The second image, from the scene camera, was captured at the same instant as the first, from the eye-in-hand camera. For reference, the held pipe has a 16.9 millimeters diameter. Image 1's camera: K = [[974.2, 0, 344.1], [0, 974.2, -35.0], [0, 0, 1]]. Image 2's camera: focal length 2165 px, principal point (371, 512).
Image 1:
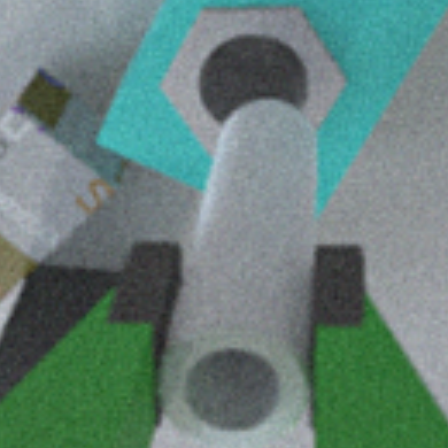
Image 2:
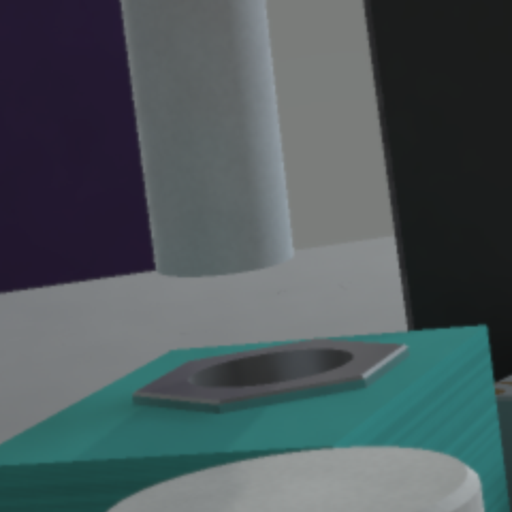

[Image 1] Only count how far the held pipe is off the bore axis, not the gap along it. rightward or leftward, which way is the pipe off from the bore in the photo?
rightward
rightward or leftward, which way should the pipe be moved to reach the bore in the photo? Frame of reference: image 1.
leftward
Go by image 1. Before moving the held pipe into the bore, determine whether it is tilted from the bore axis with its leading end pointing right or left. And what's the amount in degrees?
Right, 2°
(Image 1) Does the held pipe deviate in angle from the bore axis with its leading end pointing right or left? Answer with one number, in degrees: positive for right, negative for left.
+2
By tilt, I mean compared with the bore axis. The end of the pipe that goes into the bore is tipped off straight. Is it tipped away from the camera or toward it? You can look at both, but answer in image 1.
away
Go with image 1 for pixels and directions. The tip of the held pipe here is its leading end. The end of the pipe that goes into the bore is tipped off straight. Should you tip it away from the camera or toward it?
toward
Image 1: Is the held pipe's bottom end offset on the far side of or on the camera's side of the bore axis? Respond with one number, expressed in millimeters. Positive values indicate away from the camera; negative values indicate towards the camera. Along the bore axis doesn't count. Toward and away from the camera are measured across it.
+5.1
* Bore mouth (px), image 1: (253, 85)
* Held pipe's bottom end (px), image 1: (268, 145)
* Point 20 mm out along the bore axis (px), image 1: (247, 136)
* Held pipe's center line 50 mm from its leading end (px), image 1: (242, 322)
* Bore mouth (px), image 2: (271, 367)
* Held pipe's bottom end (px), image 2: (224, 262)
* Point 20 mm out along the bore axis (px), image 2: (246, 204)
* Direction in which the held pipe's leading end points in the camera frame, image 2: [0.10, 0.95, 0.30]
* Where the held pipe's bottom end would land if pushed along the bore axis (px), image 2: (240, 364)
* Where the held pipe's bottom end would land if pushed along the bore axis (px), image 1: (270, 112)
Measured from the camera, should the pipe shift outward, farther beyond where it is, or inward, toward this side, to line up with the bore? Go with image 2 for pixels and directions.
Inward
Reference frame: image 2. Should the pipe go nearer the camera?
Yes
